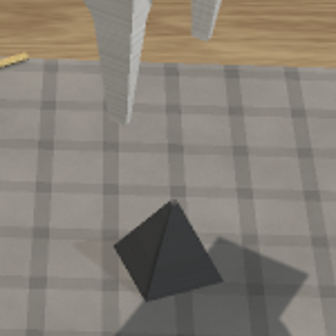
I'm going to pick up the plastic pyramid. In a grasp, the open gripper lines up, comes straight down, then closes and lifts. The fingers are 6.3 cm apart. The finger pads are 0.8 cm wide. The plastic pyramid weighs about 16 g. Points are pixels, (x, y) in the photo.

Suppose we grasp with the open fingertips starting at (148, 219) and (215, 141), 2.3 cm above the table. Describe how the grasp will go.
A finger hits the plastic pyramid on the way in.
